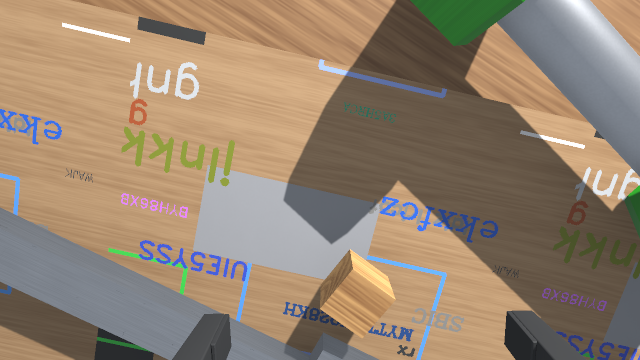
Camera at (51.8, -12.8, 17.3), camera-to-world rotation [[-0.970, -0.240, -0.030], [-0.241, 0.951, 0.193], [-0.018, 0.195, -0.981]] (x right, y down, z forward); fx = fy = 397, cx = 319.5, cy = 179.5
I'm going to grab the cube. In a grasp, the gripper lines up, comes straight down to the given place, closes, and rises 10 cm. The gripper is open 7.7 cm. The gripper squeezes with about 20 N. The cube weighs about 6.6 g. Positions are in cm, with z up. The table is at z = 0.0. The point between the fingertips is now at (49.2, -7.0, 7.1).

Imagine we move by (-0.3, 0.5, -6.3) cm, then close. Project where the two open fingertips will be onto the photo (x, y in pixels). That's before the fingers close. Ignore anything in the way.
(268, 260) and (444, 258)

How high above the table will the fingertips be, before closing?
0.9 cm

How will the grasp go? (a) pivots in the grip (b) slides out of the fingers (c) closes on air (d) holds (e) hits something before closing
b

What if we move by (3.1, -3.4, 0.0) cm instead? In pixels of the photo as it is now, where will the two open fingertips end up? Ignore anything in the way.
(140, 189) and (433, 184)

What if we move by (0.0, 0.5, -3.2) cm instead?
(248, 293) and (461, 291)
